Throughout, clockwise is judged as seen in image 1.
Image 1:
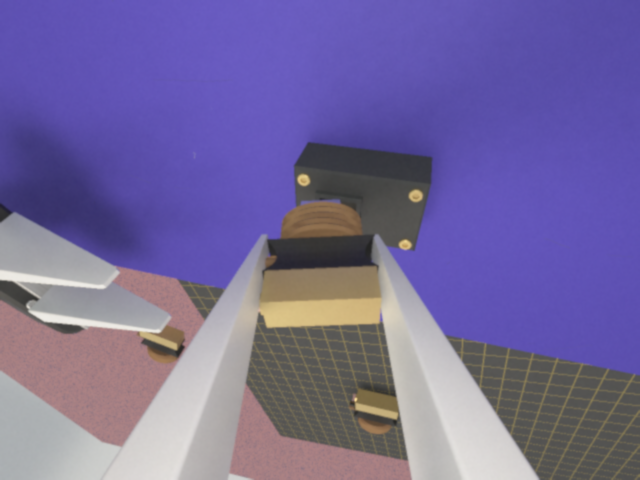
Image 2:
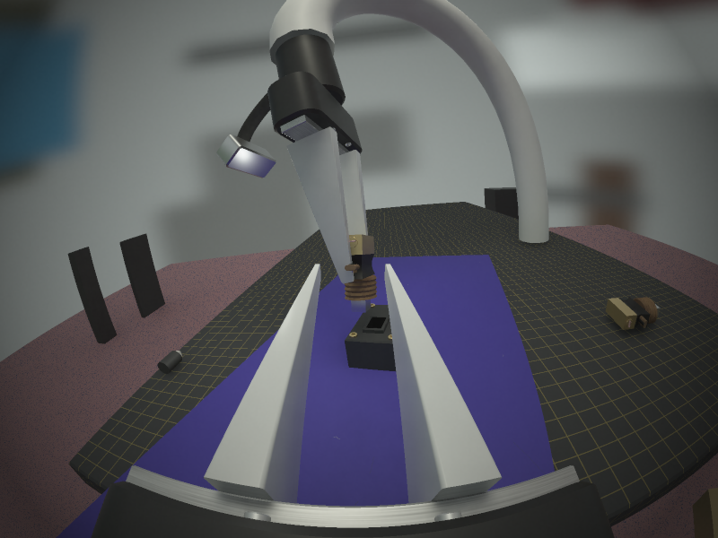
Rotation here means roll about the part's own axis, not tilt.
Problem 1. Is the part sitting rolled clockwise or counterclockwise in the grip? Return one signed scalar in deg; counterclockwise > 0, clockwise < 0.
+3.5
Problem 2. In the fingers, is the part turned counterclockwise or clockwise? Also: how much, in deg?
3.5° counterclockwise
